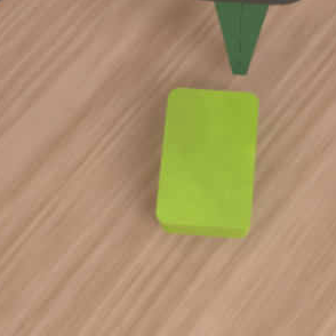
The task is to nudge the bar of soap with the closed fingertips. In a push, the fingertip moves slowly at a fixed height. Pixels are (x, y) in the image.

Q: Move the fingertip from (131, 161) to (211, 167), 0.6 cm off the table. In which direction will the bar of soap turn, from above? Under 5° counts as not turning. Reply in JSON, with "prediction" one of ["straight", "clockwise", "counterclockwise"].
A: {"prediction": "straight"}
